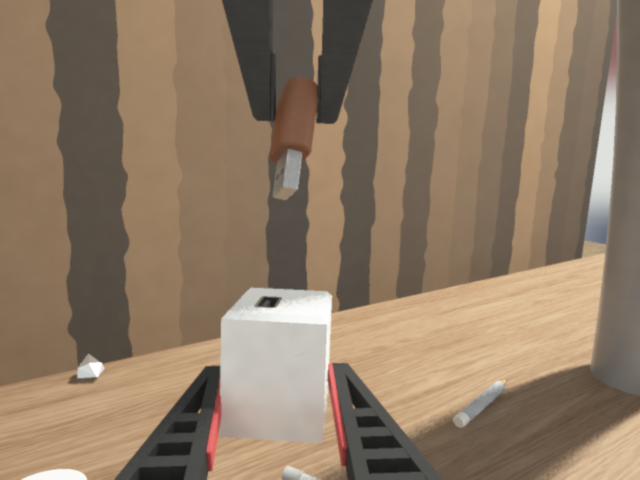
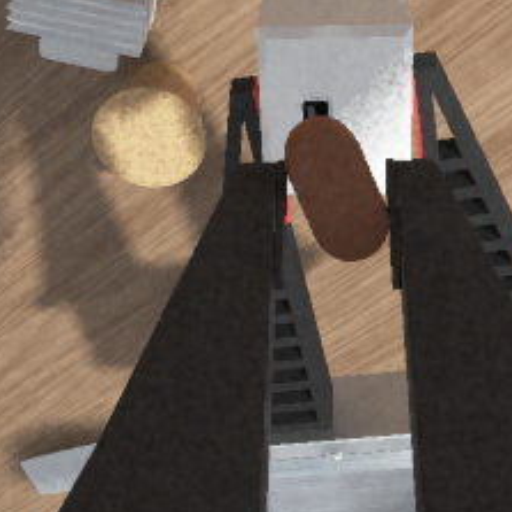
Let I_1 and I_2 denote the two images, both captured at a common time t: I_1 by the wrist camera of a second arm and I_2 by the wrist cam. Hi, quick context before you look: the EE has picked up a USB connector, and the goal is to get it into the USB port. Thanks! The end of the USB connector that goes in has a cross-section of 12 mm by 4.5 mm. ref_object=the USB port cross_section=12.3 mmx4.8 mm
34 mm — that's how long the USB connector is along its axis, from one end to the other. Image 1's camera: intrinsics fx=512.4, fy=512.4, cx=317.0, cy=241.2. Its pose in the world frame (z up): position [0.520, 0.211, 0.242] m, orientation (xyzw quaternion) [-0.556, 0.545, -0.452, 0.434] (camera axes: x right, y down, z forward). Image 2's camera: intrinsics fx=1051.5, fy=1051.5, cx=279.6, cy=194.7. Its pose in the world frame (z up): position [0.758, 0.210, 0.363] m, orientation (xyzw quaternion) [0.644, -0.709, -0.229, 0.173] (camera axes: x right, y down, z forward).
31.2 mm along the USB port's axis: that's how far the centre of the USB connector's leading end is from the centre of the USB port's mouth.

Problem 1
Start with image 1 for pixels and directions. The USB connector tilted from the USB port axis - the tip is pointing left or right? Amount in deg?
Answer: left, 6 degrees
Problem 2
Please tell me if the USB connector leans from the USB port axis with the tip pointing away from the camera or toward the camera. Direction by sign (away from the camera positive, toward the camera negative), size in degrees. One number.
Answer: -20
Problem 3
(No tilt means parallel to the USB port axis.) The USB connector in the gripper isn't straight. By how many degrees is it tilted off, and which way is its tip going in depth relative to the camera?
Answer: 20°, tip toward the camera
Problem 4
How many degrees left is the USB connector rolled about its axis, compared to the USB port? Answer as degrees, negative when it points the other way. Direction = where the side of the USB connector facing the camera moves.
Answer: -22
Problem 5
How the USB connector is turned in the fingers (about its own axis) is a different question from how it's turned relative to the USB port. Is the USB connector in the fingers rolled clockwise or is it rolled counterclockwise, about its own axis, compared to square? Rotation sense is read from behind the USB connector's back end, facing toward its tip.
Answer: counterclockwise
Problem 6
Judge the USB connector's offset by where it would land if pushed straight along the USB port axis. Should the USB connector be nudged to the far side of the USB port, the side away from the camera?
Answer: No
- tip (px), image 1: (284, 193)
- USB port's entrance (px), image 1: (268, 301)
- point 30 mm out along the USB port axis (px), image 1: (271, 198)
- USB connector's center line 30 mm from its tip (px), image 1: (296, 102)
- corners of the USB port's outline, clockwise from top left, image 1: (263, 296), (279, 297), (273, 307), (256, 306)
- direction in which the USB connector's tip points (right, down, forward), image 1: [-0.11, 0.97, -0.23]
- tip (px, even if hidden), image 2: (328, 169)
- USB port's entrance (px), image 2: (315, 131)
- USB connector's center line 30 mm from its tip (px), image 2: (337, 192)
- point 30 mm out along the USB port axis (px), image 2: (311, 208)
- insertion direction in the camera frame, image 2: [0.05, -0.46, 0.88]
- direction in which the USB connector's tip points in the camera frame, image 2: [0.01, -0.12, 0.99]
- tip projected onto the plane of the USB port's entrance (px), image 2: (330, 93)
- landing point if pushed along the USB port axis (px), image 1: (281, 296)
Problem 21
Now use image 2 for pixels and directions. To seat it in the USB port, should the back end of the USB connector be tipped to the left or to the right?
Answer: left
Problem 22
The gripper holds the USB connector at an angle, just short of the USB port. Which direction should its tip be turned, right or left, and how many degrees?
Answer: Right, 2 degrees
